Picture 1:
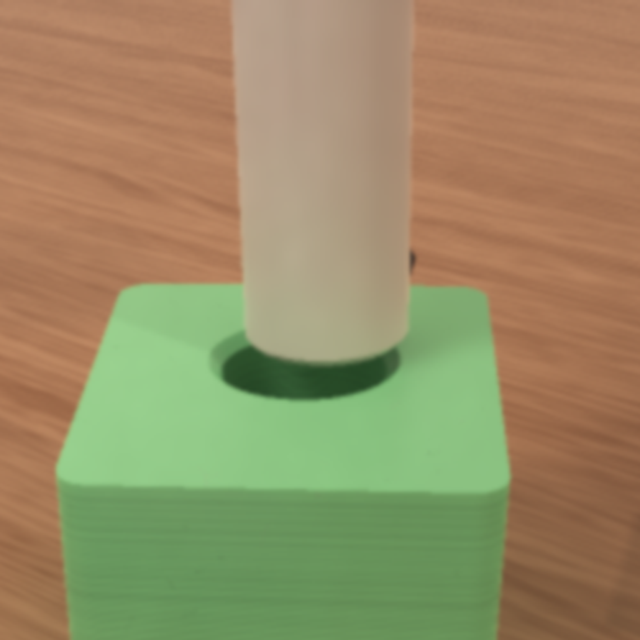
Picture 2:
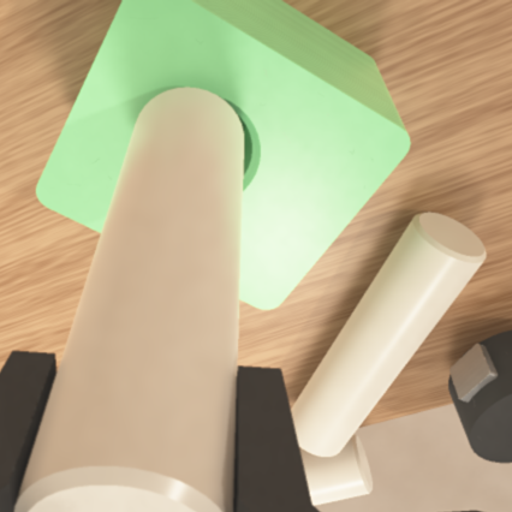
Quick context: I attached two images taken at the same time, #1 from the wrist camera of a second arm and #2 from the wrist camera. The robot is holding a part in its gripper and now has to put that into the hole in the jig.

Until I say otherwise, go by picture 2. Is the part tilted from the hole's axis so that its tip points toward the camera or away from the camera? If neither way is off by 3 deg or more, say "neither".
neither
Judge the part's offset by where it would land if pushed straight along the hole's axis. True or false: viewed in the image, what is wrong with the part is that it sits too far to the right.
False
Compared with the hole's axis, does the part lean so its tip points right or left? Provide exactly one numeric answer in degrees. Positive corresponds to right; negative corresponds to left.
1.0
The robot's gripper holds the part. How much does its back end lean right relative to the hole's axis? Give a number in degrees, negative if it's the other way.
-1.0
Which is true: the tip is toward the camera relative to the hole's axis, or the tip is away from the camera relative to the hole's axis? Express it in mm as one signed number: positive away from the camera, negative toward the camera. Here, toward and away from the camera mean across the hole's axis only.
-4.7
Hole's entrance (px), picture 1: (304, 358)
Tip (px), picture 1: (326, 336)
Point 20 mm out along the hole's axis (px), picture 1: (304, 237)
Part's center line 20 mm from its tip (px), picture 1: (324, 214)
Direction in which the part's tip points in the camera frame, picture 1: [0.06, 0.84, 0.54]
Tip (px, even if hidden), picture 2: (189, 138)
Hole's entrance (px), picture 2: (197, 153)
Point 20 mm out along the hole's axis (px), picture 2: (193, 194)
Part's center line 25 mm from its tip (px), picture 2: (180, 192)
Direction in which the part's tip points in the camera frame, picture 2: [0.07, -0.64, 0.77]
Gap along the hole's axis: 2.1 mm
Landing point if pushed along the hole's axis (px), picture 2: (189, 134)
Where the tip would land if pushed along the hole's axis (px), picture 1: (326, 348)
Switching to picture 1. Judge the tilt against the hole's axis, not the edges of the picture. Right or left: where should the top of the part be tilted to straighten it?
right
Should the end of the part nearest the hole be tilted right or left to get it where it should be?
left
